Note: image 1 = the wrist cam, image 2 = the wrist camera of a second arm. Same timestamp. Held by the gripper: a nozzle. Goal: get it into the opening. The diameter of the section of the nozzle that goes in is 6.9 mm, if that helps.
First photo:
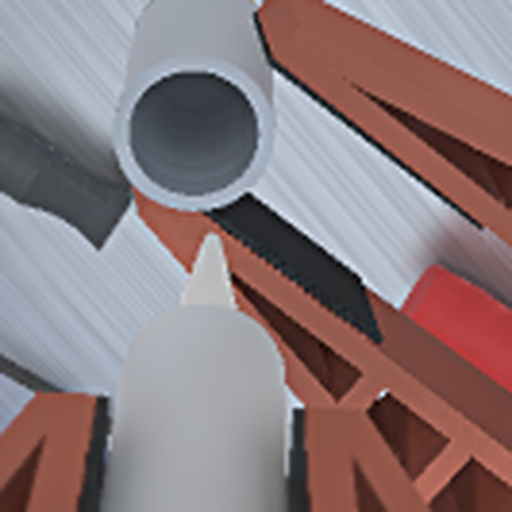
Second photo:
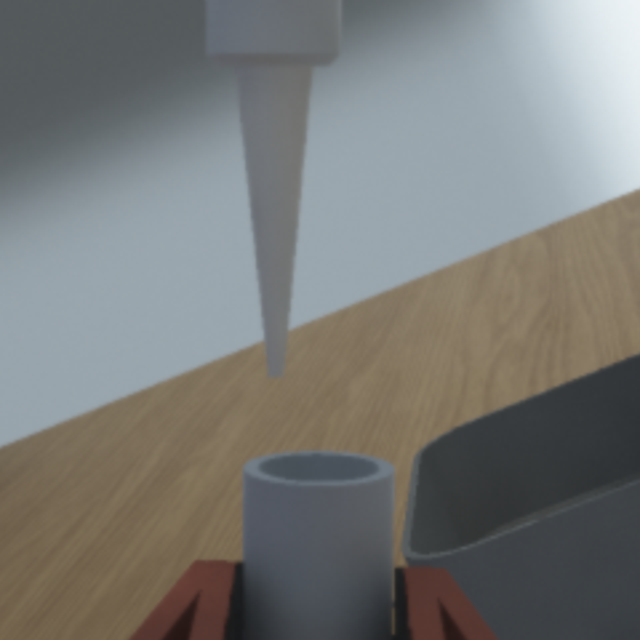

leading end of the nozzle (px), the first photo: [212, 241]
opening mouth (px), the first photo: [193, 133]
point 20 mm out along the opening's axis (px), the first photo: [186, 206]
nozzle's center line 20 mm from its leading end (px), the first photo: [206, 334]
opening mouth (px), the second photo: [318, 467]
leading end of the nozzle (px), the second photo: [276, 376]
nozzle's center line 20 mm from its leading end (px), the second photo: [274, 151]
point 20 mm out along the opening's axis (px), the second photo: [320, 253]
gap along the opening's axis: 9.5 mm
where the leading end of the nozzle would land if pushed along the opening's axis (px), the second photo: [275, 481]
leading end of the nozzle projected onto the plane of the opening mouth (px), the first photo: [214, 205]
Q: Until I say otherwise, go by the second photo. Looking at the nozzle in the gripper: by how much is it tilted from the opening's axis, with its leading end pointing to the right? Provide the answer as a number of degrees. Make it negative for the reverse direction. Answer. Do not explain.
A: 1
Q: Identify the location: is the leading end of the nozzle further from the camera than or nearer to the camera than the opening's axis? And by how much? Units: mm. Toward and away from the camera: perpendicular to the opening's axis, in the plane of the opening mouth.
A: nearer, 5.5 mm
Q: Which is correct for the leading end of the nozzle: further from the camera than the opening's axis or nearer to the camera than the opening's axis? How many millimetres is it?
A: nearer, 5.5 mm
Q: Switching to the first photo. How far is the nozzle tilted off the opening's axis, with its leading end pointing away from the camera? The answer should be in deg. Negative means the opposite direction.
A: -1
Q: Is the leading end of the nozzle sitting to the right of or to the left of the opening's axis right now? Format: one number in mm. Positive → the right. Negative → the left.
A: 2.3
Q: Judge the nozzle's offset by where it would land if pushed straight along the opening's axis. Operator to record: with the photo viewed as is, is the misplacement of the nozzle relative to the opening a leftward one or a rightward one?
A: Rightward
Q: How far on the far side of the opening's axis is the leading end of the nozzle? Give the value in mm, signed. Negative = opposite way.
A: 6.4
